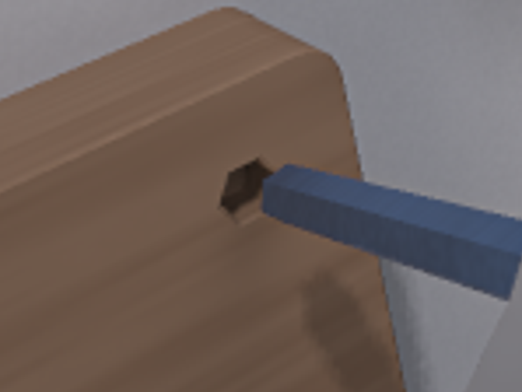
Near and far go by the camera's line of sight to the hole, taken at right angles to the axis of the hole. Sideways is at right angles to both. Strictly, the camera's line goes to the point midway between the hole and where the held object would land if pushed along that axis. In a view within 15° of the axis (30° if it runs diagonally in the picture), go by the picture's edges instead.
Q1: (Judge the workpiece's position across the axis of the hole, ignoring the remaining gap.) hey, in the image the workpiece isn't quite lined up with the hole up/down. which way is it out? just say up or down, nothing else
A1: up
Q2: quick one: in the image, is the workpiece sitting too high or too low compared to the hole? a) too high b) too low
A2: a
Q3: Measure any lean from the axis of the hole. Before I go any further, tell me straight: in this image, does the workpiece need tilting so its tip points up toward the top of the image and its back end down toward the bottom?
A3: Yes
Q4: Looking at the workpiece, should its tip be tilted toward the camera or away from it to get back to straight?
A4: toward
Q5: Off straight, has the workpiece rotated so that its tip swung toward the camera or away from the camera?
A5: Away from the camera
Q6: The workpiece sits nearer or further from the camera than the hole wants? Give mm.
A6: Nearer, 2 mm.
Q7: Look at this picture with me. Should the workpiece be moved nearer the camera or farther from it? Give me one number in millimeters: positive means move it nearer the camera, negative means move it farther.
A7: -2 mm
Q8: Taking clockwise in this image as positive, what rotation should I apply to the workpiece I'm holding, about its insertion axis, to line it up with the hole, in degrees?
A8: +11.0°
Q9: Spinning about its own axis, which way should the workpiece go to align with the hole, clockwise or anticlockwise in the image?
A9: It should go clockwise.
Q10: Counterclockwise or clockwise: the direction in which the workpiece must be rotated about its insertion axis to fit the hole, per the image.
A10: clockwise
